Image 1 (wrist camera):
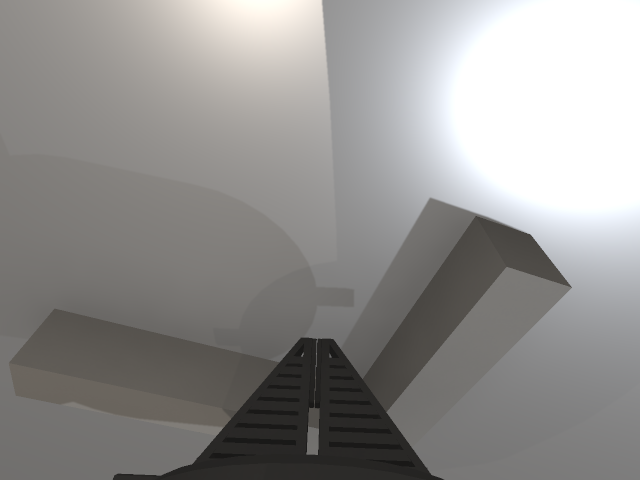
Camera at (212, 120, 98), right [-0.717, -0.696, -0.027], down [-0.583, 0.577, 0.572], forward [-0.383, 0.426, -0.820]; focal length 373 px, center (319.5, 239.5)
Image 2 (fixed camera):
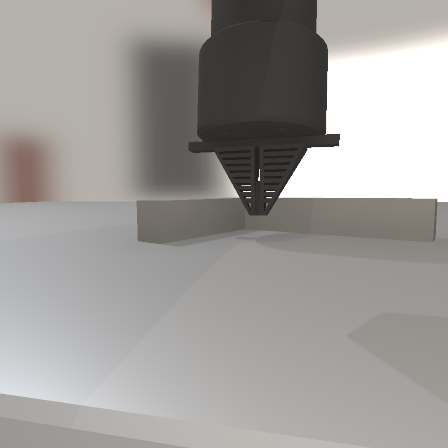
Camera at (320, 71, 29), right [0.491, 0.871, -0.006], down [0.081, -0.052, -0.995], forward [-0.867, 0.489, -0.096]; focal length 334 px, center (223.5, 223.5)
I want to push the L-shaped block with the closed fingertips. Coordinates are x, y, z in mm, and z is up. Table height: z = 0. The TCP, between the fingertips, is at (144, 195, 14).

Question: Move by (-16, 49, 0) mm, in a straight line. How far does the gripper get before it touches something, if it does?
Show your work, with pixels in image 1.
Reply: Path of the gripper's tip: (317, 341) to (263, 414)
Height above the table: 14 mm to 14 mm
After 26 mm, a finger hits the L-shaped block at (253, 415).
Answer: About 26 mm
